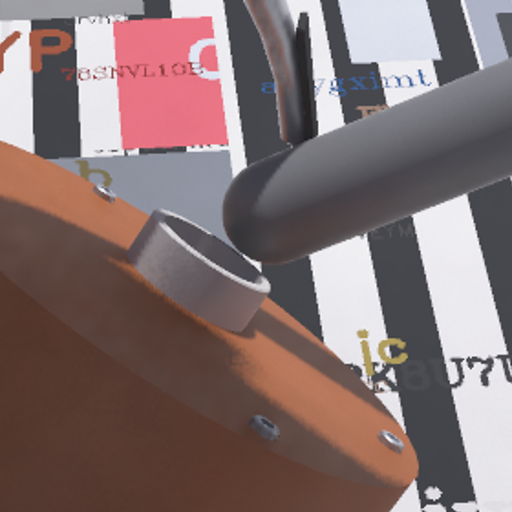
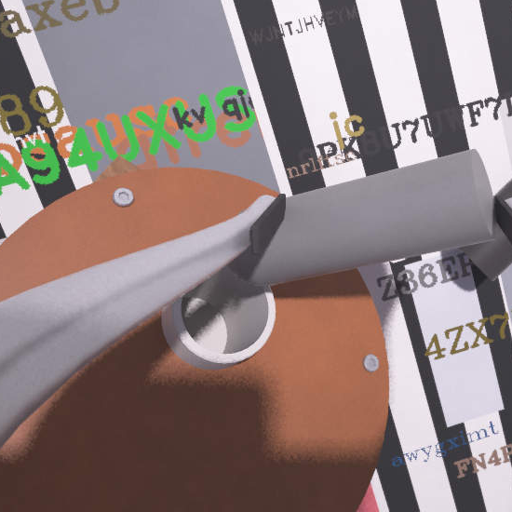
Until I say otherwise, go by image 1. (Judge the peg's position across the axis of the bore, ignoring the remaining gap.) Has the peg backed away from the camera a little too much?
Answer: Yes
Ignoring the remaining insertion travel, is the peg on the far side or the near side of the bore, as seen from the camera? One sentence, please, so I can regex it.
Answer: It is on the far side.
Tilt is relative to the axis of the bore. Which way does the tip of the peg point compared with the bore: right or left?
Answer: Left
